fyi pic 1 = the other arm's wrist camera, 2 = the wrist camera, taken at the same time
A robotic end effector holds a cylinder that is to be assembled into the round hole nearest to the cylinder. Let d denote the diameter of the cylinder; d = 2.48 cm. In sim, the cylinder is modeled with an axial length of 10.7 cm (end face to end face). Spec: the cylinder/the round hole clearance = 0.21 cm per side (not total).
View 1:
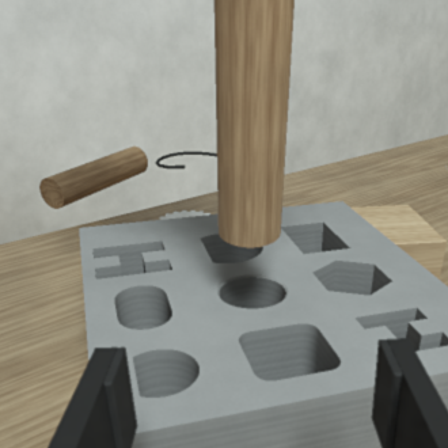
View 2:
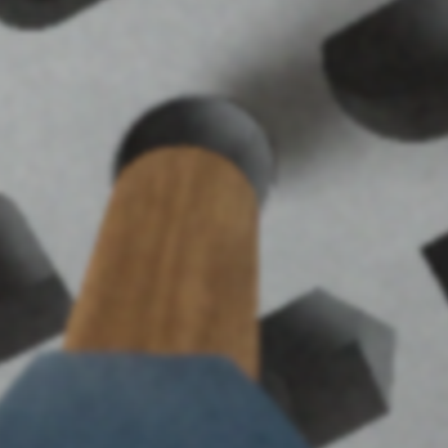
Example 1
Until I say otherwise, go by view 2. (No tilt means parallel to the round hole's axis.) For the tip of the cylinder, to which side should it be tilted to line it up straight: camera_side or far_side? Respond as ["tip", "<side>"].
["tip", "far_side"]

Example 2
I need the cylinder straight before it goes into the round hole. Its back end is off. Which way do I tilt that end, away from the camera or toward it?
Toward the camera.

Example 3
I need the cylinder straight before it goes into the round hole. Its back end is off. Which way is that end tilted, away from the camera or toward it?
Away from the camera.

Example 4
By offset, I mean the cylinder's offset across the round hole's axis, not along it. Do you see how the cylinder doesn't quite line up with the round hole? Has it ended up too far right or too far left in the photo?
It's ended up too far left.

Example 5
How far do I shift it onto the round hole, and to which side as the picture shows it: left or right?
3.5 mm to the right

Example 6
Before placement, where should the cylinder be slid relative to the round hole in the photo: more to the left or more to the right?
It should be slid more to the right.

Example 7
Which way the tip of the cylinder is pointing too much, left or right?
It points too much to the right.

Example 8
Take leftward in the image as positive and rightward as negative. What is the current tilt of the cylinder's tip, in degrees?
-6°

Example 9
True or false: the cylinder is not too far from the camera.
True
